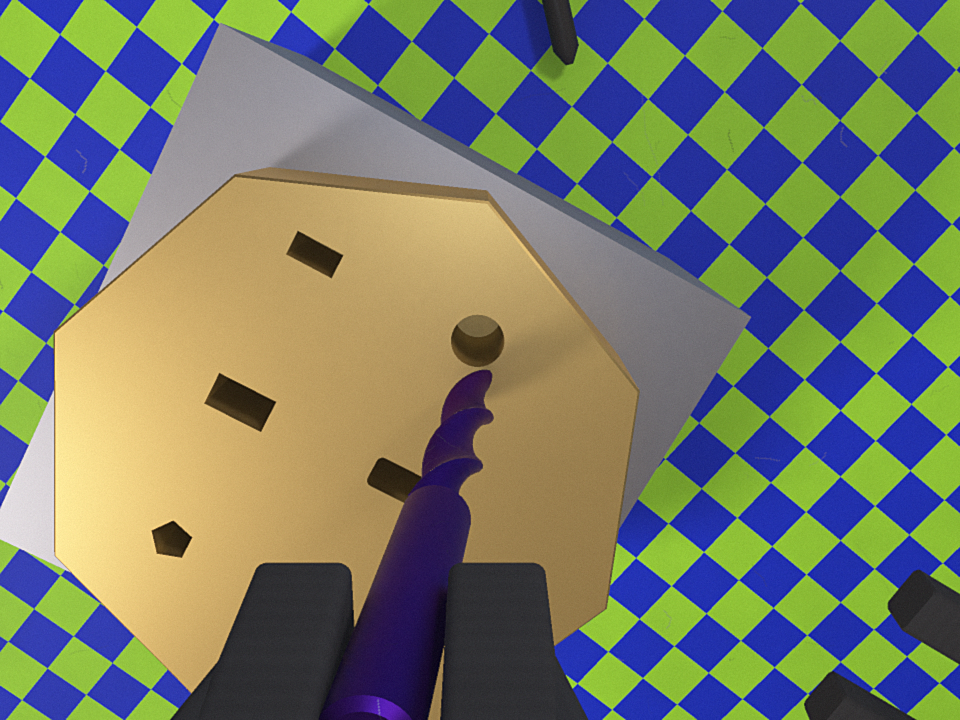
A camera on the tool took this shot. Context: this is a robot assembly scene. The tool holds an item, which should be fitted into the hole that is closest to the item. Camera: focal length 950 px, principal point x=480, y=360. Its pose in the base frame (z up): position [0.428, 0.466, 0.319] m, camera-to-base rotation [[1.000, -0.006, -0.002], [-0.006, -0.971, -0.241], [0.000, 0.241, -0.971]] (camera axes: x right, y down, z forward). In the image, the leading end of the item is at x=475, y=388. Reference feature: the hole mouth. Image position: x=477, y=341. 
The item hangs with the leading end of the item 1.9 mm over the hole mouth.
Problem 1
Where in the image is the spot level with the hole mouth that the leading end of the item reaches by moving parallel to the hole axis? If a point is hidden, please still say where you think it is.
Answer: x=475, y=386
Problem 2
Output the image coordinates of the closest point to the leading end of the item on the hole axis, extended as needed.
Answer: x=477, y=343
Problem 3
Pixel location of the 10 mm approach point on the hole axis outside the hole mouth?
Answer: x=477, y=352
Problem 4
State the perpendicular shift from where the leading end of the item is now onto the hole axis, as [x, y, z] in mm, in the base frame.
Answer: [0.5, 9.4, 0.0]
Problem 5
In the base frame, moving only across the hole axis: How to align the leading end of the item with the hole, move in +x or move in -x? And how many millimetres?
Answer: +x, 0.5 mm
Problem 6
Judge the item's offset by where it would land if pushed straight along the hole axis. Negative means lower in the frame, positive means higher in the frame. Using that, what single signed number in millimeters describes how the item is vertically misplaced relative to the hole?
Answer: -9.4 mm
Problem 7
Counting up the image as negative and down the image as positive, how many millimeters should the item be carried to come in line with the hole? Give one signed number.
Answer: -9.4 mm
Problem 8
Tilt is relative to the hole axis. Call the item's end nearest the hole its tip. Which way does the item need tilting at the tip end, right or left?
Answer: Left
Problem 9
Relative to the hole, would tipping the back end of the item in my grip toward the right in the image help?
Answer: Yes
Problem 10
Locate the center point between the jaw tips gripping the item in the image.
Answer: x=401, y=602
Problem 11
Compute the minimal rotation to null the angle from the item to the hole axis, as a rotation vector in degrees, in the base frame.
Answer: [-1, 5, 0]
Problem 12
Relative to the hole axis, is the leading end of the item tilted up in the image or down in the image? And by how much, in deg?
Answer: Up, 1.1 degrees
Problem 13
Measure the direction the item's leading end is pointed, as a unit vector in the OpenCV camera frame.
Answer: [0.08, -0.26, 0.96]
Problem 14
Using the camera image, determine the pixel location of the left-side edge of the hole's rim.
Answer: x=450, y=341
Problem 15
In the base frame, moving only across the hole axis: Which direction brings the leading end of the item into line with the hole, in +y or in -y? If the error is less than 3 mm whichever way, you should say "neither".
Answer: +y
